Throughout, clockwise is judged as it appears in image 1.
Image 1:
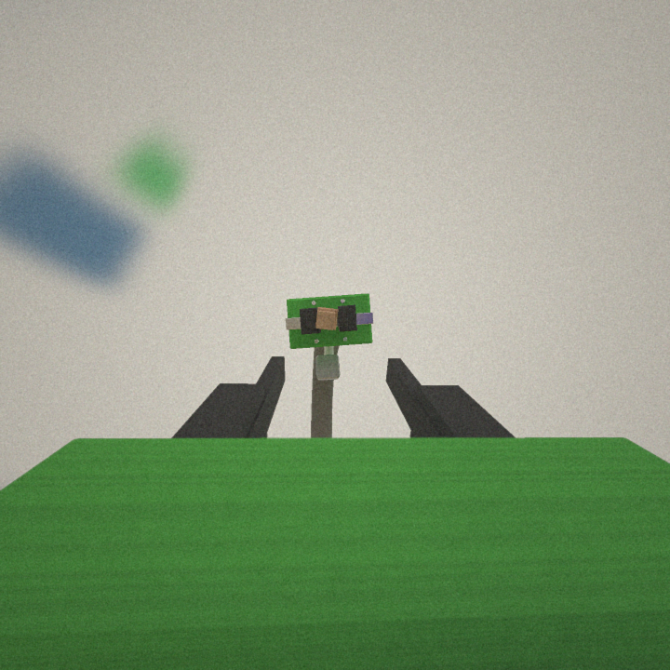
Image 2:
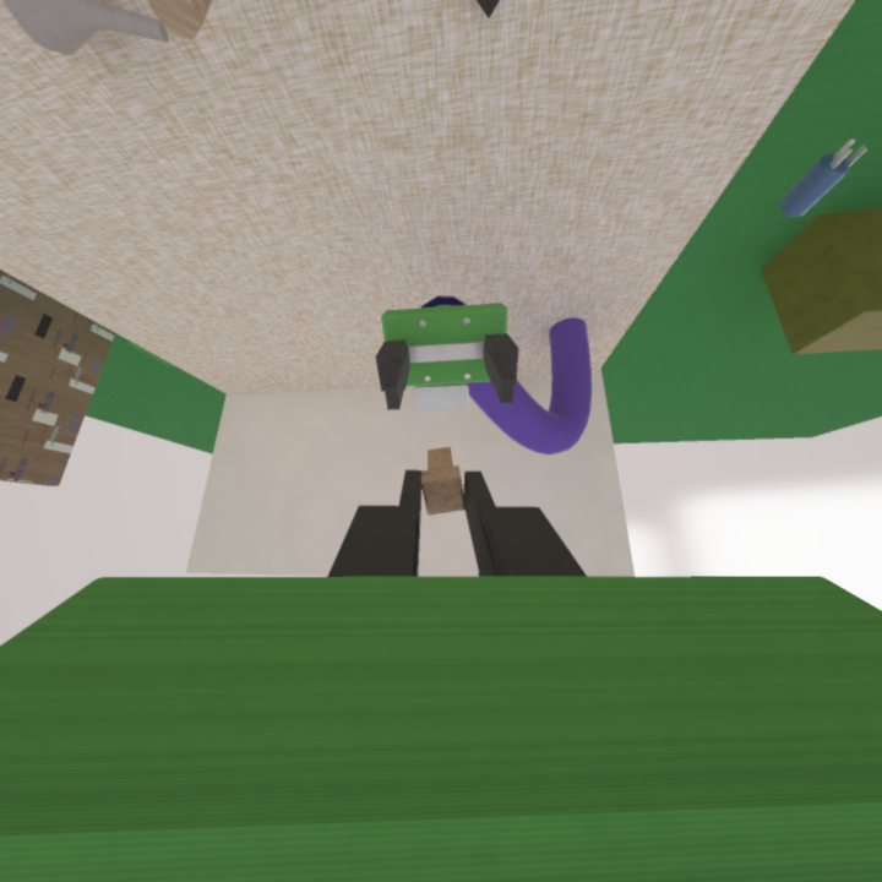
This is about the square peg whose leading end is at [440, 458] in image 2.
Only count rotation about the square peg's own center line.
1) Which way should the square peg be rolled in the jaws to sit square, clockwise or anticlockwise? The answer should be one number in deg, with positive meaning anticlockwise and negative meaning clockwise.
11
